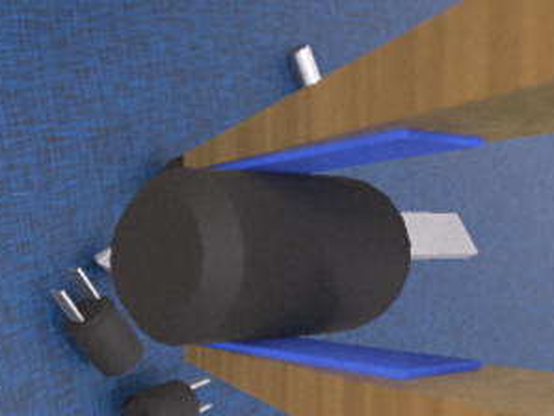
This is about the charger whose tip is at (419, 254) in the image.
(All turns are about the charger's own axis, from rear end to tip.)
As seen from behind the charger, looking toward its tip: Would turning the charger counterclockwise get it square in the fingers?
No

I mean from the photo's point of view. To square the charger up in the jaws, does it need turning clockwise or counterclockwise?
Clockwise

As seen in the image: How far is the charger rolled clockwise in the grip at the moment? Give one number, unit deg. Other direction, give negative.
-24

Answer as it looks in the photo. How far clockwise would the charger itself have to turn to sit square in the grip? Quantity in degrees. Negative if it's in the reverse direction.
24
